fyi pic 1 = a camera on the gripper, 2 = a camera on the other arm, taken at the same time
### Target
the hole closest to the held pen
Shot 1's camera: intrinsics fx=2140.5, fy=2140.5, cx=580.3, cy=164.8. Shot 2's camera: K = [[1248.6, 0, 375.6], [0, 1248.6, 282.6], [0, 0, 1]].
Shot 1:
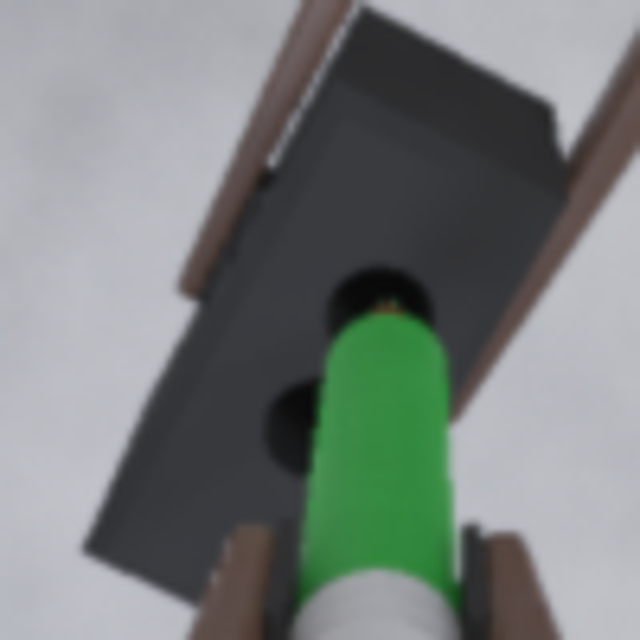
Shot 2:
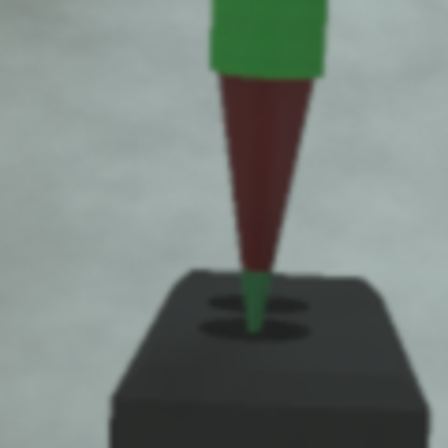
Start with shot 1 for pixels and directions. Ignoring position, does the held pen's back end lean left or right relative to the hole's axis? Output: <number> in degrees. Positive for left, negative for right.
-1
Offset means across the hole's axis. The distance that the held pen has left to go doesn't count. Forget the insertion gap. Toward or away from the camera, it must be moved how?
Away from the camera
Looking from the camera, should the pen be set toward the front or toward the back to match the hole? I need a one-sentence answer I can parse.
It should be set toward the back.
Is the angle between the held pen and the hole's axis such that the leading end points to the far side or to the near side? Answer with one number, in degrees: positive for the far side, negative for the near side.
+5
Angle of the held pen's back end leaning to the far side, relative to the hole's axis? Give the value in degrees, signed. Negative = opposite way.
-5
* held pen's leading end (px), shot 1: [388, 306]
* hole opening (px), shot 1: [380, 318]
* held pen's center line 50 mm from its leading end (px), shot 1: [382, 472]
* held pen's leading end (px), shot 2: [254, 330]
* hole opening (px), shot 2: [255, 329]
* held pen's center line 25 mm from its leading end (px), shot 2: [267, 49]
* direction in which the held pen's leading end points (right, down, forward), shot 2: [-0.07, 0.97, 0.24]
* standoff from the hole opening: 0.2 mm
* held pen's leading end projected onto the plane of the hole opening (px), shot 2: [253, 332]
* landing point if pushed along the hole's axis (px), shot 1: [388, 305]
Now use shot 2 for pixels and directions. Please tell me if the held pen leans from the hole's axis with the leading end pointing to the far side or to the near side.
far side
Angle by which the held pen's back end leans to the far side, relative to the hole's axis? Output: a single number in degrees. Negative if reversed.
-5
